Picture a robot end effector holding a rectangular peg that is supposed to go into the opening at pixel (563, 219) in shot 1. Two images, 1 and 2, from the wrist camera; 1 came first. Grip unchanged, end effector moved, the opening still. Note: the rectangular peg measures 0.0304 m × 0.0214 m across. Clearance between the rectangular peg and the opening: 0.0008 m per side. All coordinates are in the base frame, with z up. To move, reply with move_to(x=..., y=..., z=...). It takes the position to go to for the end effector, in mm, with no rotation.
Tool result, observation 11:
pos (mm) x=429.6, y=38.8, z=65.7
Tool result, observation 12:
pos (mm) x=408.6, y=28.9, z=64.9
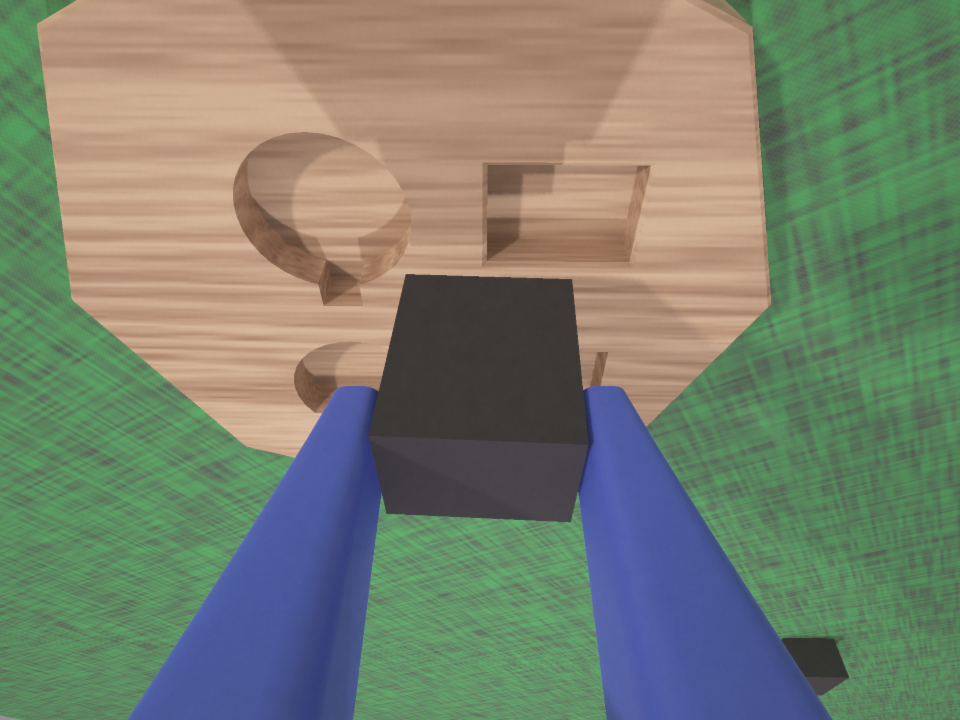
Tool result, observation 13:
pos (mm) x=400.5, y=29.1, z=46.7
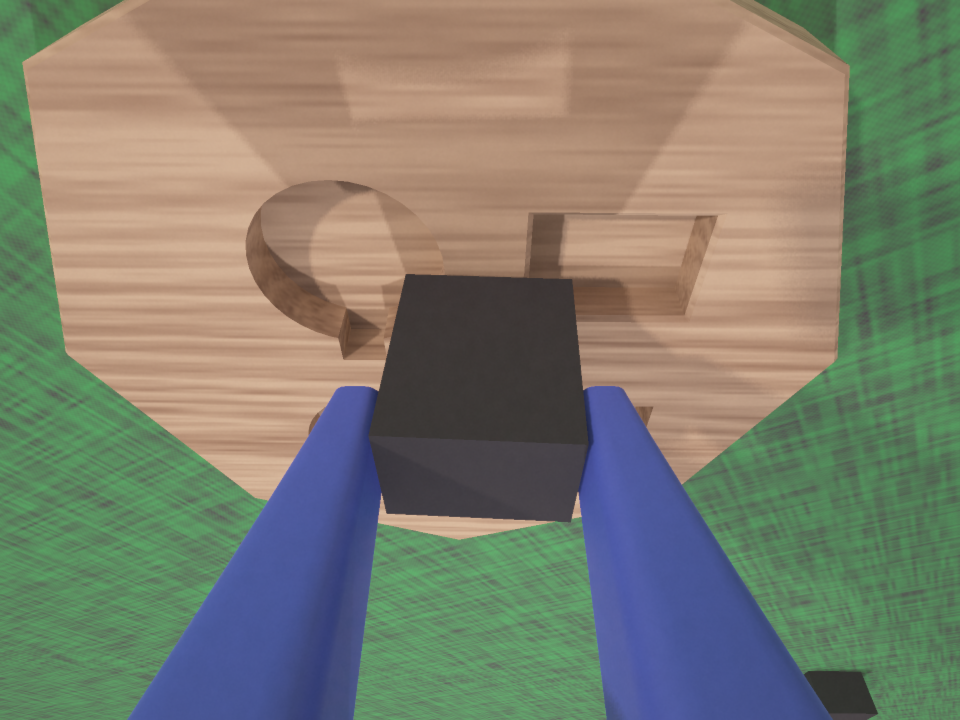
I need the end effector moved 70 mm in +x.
move_to(x=470.5, y=29.1, z=46.7)
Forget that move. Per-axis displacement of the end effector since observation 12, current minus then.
x=-8.1, y=0.2, z=-18.2
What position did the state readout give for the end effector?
x=400.5, y=29.1, z=46.7
